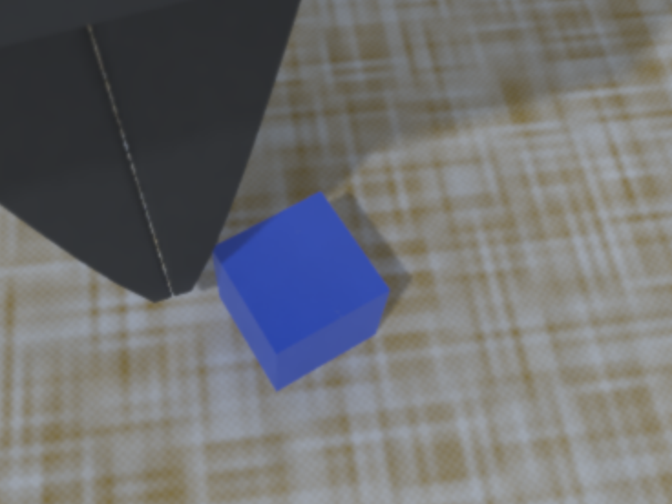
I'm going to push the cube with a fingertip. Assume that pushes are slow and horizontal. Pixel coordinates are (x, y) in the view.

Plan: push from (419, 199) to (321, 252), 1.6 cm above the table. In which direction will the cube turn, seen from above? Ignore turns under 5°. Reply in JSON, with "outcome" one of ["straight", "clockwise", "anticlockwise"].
{"outcome": "anticlockwise"}
